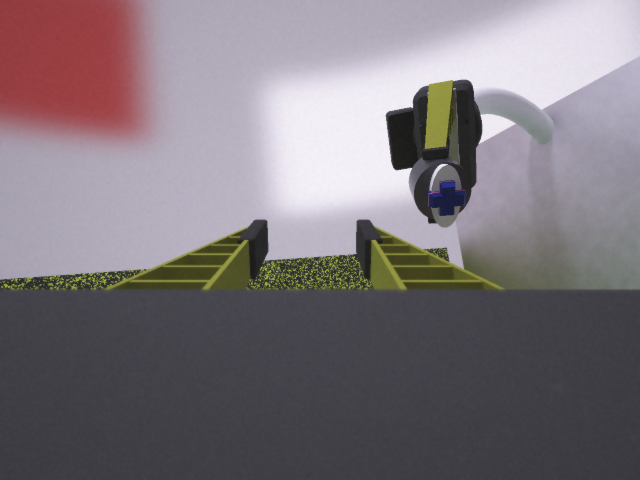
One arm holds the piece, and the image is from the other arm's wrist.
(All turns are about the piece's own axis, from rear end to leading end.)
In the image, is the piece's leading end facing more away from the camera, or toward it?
toward

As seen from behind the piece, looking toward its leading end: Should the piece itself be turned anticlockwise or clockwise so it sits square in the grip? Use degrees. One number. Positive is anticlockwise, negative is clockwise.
-5

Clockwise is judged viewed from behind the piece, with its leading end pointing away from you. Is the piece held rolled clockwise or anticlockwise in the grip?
anticlockwise
